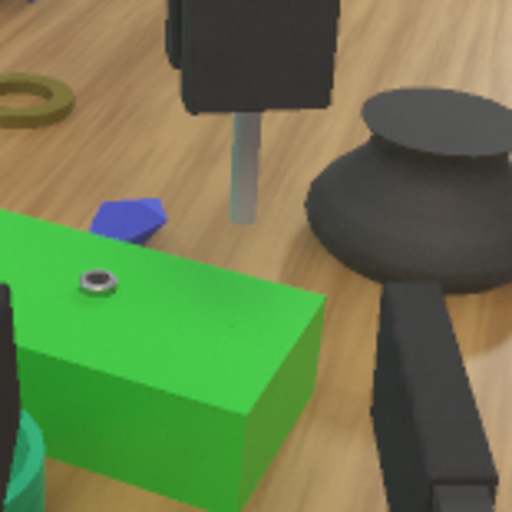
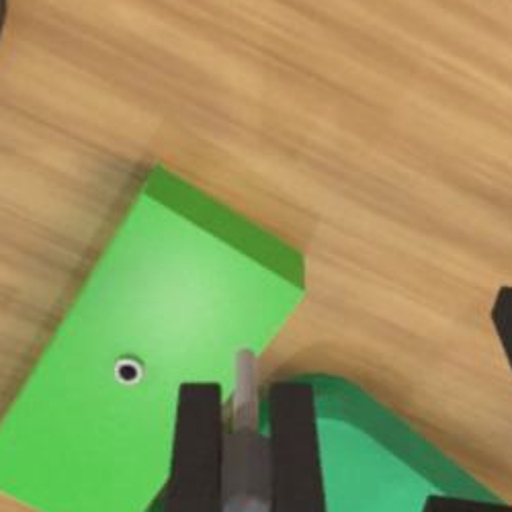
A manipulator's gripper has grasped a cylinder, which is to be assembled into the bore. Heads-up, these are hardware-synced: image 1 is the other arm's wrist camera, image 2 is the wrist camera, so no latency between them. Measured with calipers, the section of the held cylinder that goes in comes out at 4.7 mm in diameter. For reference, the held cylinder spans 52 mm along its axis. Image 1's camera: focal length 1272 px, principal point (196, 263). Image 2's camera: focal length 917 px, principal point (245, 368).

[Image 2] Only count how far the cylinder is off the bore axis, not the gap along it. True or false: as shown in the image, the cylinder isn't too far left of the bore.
True
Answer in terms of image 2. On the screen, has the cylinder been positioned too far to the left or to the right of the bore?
It has been positioned too far to the right.
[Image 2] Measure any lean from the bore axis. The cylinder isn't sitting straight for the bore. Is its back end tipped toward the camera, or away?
Away
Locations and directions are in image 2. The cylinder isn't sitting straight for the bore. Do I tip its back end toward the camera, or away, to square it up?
Toward
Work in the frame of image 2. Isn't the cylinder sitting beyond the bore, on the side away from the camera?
No
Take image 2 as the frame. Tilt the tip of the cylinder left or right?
Right
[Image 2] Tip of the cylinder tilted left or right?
Left
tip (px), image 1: (242, 218)
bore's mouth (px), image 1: (98, 278)
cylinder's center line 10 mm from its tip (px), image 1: (244, 167)
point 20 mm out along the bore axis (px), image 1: (100, 190)
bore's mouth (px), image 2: (127, 372)
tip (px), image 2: (245, 357)
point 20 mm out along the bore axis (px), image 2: (114, 413)
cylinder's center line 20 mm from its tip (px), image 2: (245, 409)
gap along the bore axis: 30 mm
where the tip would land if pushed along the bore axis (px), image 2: (251, 298)
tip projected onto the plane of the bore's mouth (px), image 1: (229, 362)
